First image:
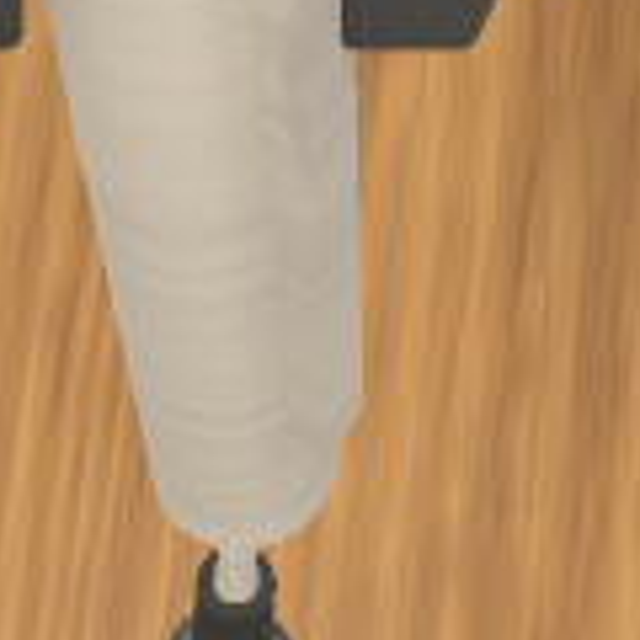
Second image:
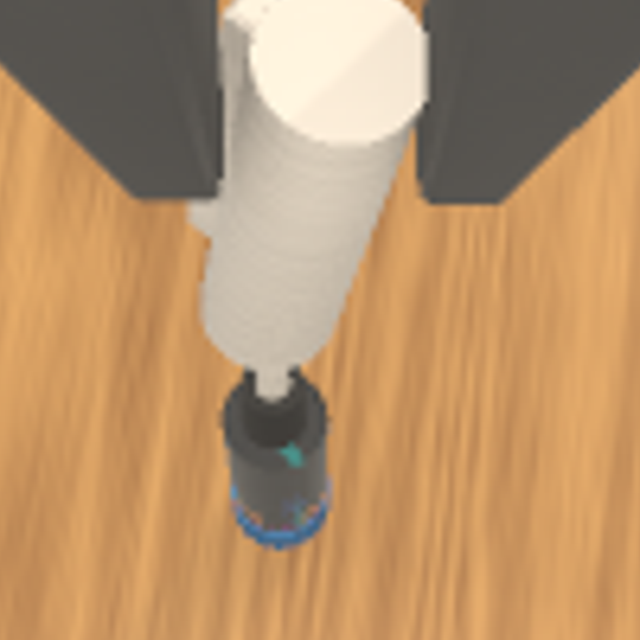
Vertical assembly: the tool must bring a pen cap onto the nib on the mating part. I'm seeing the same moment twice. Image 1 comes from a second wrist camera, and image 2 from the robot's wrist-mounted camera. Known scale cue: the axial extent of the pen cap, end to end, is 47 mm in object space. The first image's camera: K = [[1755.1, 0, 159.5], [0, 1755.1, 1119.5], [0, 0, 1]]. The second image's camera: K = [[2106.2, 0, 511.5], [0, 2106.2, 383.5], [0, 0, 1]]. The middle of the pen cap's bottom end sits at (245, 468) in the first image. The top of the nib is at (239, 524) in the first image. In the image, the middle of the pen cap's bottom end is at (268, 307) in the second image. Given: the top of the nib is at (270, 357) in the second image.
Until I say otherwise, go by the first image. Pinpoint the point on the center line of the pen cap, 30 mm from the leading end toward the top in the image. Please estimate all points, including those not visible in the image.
(193, 87)
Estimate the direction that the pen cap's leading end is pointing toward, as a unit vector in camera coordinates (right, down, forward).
[0.13, 0.22, 0.97]
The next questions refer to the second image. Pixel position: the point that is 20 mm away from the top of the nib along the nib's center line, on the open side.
(264, 280)
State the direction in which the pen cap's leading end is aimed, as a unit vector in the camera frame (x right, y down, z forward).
[-0.20, 0.29, 0.93]
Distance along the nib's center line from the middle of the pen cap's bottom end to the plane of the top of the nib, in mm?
8.8 mm
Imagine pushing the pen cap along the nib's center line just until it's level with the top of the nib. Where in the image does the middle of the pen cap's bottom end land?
(270, 340)
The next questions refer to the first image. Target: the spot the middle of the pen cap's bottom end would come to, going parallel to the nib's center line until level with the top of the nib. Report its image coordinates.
(239, 545)
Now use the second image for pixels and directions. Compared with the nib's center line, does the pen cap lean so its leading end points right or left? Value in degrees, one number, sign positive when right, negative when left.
-7
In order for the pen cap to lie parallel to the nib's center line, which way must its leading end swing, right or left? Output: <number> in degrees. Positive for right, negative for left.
+7
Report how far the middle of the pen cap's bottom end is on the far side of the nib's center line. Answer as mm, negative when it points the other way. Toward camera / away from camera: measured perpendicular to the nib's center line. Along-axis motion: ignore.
+1.6
